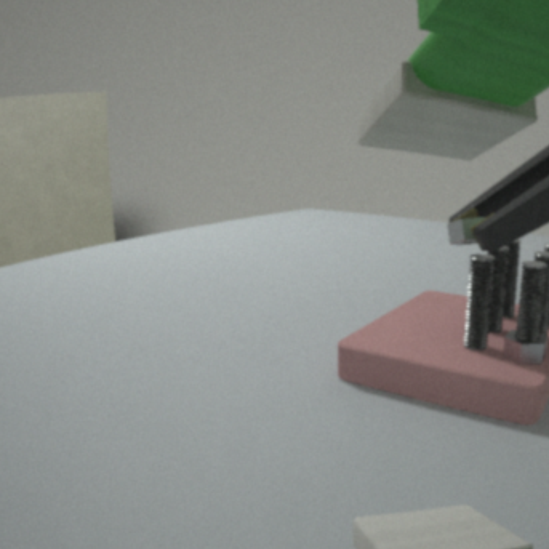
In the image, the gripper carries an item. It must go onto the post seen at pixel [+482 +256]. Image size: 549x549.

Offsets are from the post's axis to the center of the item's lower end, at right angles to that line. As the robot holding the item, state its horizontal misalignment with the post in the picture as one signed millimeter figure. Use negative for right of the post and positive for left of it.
+5 mm

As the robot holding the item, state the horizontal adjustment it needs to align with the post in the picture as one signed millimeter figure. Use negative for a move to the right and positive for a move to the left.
-5 mm

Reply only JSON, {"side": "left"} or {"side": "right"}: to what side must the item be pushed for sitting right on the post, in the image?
{"side": "right"}

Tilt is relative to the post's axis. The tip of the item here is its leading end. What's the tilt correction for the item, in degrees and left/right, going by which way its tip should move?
10° left

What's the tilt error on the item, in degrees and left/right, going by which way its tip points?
10° right

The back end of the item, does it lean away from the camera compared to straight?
Yes

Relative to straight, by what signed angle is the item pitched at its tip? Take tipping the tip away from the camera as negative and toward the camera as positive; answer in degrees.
+16°
